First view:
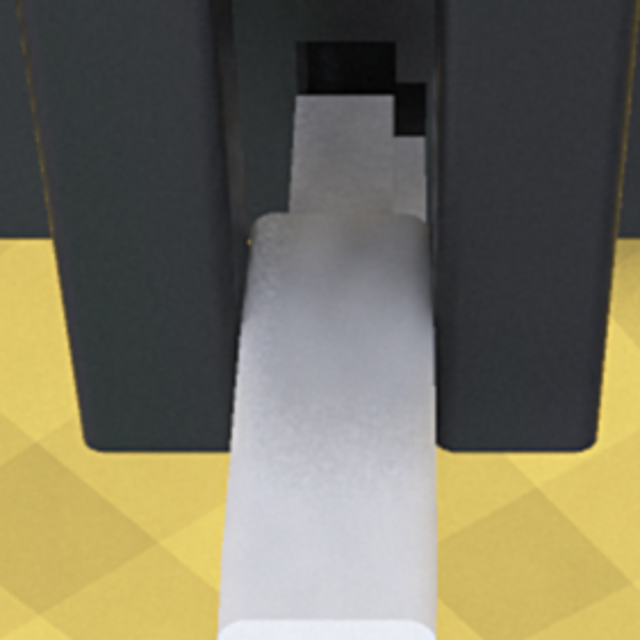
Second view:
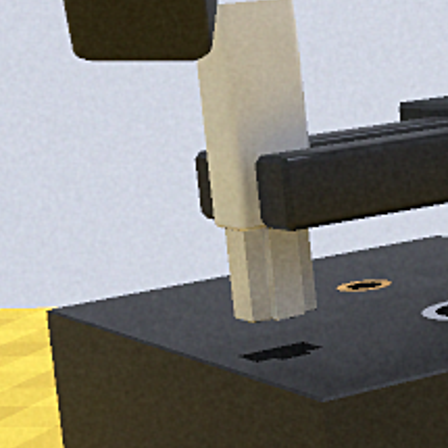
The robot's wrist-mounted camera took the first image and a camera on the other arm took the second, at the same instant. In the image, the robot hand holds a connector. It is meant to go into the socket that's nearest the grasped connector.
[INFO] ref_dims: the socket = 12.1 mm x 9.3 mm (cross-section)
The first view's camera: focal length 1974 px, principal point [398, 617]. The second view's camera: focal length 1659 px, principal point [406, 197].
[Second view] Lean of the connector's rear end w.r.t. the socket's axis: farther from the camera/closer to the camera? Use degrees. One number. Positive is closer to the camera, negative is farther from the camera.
0

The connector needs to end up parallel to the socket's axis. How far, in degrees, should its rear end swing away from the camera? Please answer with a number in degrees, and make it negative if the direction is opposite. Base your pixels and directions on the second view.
0

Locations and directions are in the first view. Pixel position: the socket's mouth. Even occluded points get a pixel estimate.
[347, 116]

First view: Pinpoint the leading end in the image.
[346, 166]

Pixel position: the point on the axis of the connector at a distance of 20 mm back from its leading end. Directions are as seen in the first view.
[340, 345]

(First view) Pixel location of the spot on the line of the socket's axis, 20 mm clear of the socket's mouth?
[341, 284]

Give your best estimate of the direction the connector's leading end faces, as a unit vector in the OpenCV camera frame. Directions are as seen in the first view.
[0.00, -0.73, 0.69]

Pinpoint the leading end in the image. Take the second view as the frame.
[276, 314]

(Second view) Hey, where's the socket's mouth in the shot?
[280, 351]

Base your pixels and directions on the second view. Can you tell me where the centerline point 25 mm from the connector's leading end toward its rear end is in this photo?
[259, 161]

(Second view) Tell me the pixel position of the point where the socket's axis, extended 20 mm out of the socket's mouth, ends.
[267, 230]

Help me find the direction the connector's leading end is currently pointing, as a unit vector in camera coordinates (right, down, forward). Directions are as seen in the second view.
[0.10, 0.99, 0.12]

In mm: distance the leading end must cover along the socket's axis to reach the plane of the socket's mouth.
6.2 mm

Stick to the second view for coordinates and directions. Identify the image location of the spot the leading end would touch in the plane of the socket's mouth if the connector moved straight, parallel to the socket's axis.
[280, 351]

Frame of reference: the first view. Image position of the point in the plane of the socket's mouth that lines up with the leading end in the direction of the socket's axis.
[348, 117]

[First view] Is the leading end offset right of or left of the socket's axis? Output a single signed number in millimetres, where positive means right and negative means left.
0.1
